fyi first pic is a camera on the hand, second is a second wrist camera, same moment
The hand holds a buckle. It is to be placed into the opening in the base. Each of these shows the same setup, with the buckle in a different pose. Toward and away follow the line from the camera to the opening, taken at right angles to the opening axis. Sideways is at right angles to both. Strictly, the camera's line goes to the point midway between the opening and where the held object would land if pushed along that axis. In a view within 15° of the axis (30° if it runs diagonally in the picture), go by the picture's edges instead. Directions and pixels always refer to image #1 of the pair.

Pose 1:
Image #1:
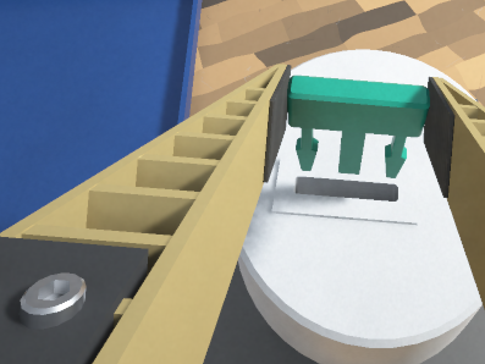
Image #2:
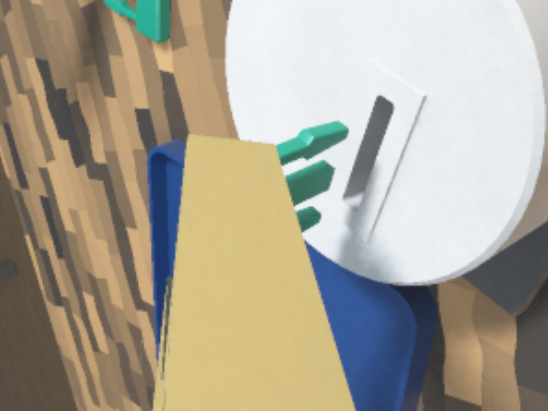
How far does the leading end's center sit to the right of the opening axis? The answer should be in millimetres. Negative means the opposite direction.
0.0
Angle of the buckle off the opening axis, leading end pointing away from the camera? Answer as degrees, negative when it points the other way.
0
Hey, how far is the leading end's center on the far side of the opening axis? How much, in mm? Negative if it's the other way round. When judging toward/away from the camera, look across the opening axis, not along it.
0.0
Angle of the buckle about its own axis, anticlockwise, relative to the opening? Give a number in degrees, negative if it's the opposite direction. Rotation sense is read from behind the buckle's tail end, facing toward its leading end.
0
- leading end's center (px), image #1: [348, 167]

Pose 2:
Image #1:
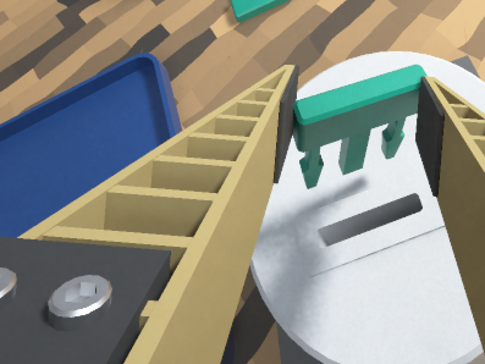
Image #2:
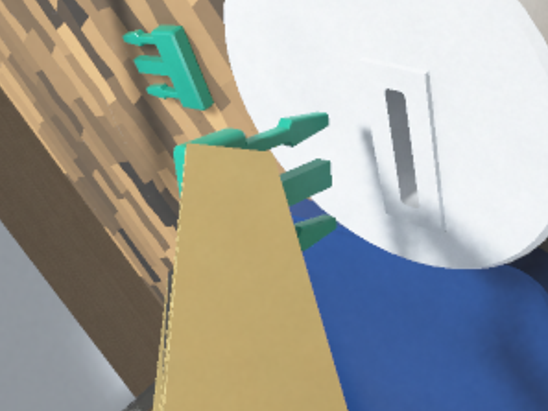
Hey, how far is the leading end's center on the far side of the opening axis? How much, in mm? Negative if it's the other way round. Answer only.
11.8
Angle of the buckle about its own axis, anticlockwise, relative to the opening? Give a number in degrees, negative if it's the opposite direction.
7
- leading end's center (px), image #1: [350, 166]

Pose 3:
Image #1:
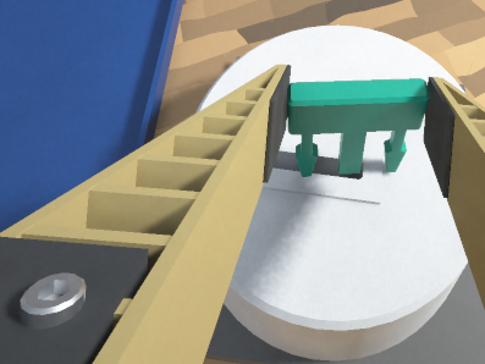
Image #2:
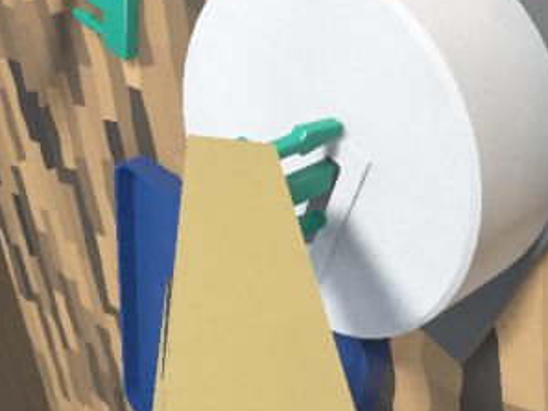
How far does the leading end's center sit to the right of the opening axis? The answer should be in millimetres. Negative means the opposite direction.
13.0
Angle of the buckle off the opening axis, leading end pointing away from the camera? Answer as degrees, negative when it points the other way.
0
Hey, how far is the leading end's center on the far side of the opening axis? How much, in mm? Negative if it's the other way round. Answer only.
-0.6
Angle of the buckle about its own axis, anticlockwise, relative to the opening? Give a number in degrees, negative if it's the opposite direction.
11
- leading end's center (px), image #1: [348, 167]

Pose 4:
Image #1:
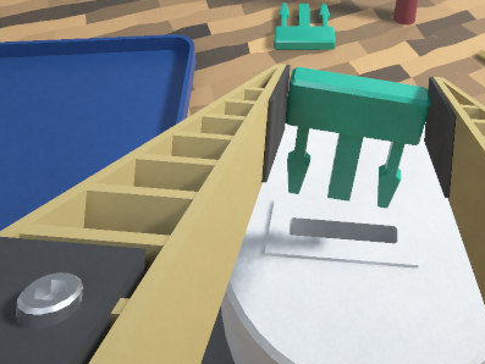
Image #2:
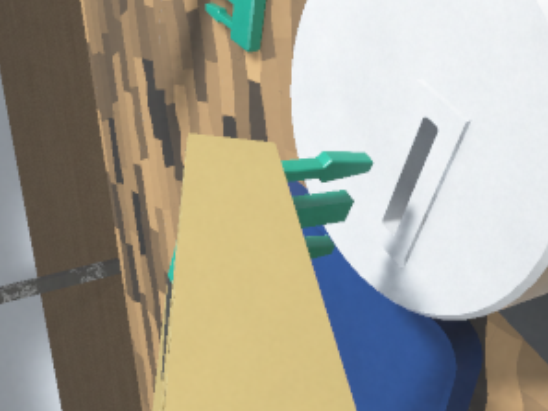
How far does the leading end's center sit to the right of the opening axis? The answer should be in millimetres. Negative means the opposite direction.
-2.5
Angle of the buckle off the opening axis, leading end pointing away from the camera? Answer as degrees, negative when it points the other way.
-3
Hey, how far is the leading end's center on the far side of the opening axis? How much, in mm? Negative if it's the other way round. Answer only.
-1.5
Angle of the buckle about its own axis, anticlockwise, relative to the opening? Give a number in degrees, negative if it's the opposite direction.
-2
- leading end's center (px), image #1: [338, 194]

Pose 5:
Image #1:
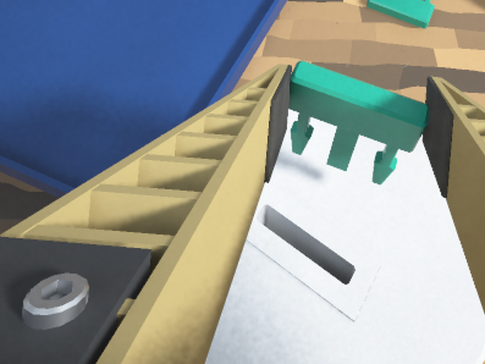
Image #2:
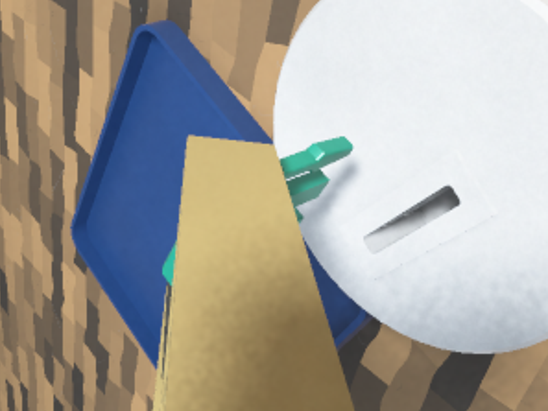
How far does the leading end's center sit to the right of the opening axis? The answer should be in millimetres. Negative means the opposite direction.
6.7
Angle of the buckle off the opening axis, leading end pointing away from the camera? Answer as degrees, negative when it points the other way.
1
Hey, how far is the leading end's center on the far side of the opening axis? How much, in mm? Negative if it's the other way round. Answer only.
18.2
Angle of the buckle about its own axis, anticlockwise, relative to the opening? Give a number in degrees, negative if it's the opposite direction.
14
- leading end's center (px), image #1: [337, 162]
